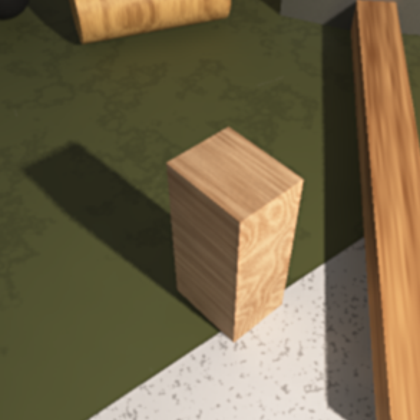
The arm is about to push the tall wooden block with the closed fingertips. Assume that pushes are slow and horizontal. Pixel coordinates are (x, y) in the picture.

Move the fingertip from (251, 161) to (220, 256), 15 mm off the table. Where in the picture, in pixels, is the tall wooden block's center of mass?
(231, 242)

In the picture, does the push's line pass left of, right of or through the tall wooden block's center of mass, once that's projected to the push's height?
Left of it

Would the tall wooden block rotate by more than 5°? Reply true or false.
true
